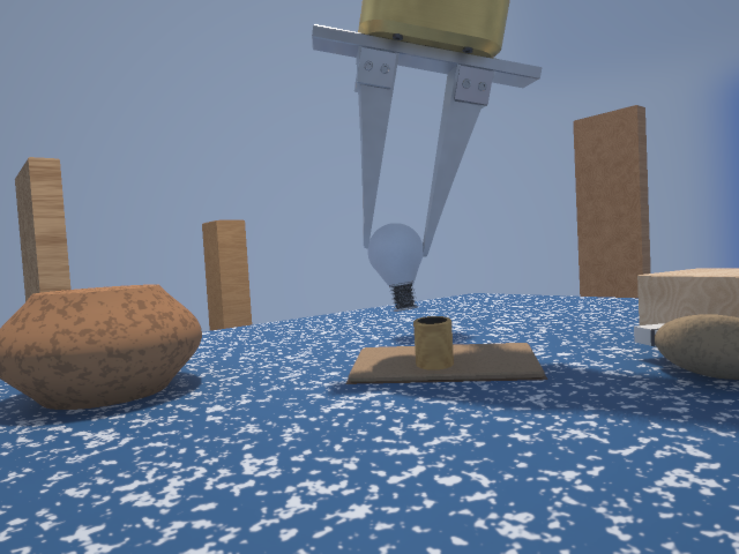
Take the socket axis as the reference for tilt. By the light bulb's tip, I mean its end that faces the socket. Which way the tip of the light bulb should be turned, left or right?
It should be turned to the left.
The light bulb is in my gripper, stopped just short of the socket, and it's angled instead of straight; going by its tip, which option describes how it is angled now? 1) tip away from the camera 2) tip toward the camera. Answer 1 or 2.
2
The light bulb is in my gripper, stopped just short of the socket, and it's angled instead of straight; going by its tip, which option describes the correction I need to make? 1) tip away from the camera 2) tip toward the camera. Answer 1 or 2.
1
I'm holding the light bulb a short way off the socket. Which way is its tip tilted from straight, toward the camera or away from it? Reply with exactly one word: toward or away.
toward
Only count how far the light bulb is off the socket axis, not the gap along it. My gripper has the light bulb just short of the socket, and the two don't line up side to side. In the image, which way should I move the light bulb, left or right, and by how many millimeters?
Right, 13.2 mm
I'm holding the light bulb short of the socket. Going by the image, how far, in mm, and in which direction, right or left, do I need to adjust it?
13.2 mm, right
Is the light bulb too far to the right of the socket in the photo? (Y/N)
N
